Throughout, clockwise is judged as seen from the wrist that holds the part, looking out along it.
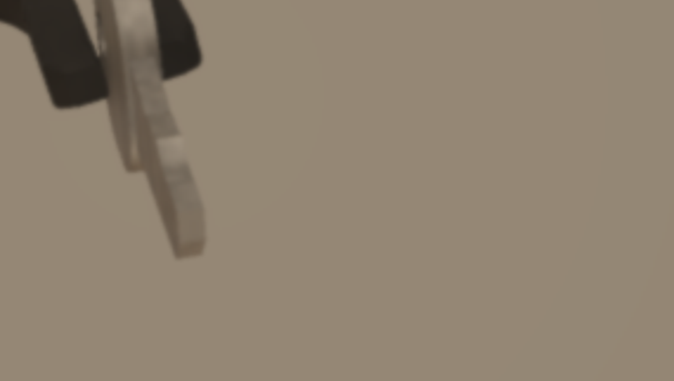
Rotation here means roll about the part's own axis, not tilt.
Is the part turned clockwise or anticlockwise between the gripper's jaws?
anticlockwise
